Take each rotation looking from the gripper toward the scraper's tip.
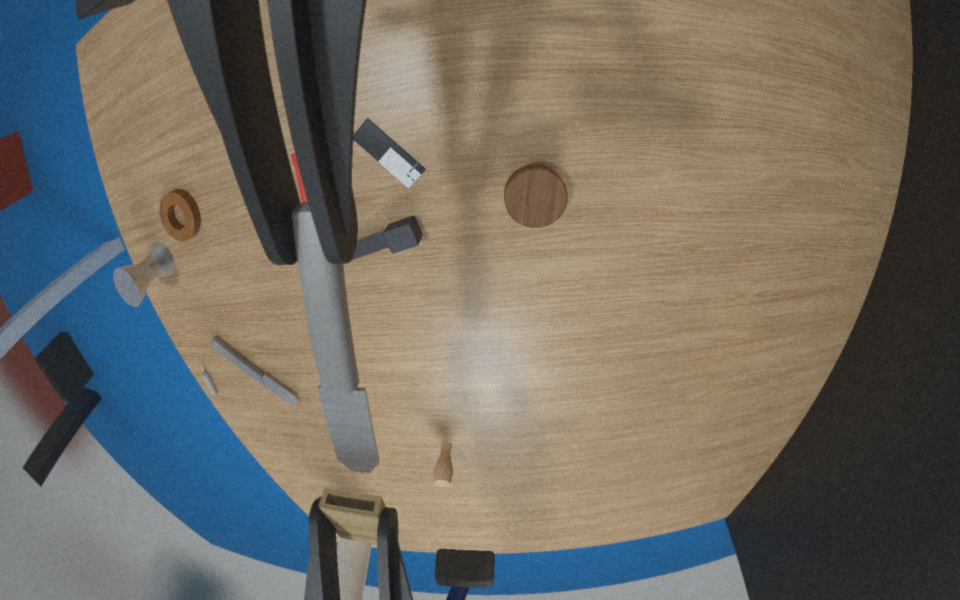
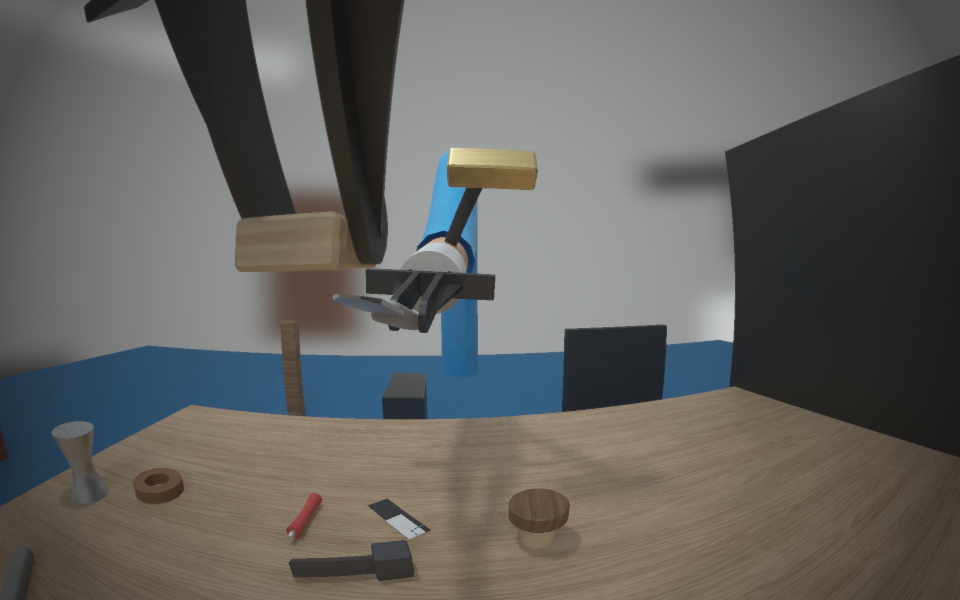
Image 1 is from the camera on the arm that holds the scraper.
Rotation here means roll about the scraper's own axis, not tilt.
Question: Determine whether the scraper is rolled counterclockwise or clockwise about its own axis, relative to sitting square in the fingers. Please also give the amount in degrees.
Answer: 1 degree counterclockwise
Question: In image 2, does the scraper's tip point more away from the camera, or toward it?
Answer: toward
